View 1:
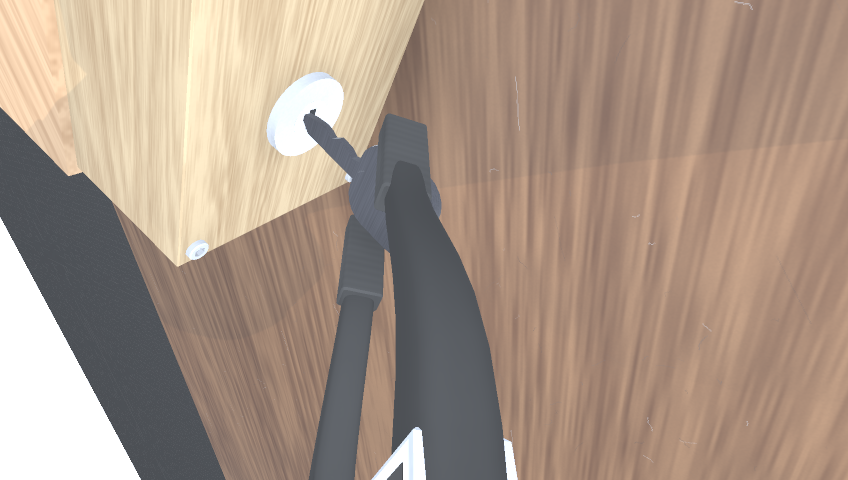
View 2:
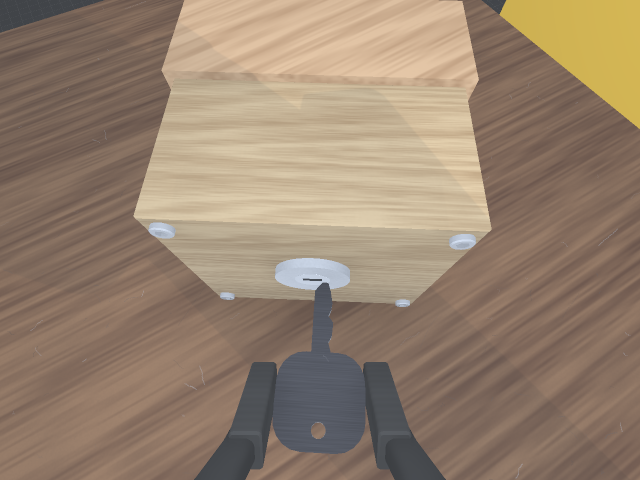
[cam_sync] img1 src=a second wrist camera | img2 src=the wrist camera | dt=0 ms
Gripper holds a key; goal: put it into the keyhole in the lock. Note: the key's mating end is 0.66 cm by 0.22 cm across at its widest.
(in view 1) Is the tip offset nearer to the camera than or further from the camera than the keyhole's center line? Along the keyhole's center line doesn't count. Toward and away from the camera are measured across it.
Nearer
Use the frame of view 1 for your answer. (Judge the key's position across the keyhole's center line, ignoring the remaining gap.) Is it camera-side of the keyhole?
Yes.
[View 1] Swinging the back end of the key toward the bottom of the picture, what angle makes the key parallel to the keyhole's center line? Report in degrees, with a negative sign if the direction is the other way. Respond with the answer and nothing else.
-4
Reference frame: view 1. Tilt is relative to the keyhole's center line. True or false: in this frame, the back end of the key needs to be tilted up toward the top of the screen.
True
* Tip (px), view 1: [307, 116]
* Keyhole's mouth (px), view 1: [310, 119]
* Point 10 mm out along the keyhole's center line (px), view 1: [334, 139]
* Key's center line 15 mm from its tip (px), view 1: [341, 151]
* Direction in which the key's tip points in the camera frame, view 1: [-0.68, -0.68, 0.26]
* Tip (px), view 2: [325, 283]
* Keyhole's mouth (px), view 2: [312, 279]
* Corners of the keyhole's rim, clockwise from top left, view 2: [302, 278], [322, 279], [322, 281], [302, 280]
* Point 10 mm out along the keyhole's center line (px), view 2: [311, 307]
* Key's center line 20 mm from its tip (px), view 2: [322, 344]
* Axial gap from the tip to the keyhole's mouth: 3 mm
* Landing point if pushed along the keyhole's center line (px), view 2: [325, 275]
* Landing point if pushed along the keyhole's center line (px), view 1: [299, 110]
